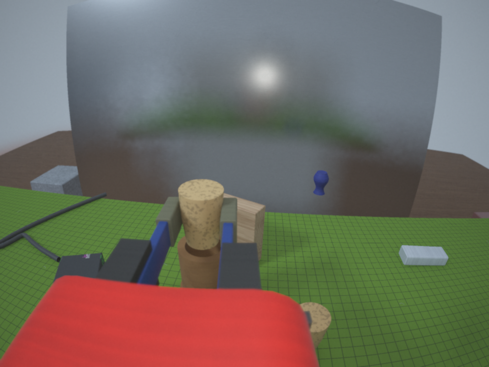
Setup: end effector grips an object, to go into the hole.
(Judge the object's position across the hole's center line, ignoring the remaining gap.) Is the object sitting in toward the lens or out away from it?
in

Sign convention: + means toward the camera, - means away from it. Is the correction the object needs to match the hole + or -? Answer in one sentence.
The correction is -.

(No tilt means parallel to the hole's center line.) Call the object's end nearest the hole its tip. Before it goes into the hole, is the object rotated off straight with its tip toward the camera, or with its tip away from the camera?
It's rotated with its tip away from the camera.
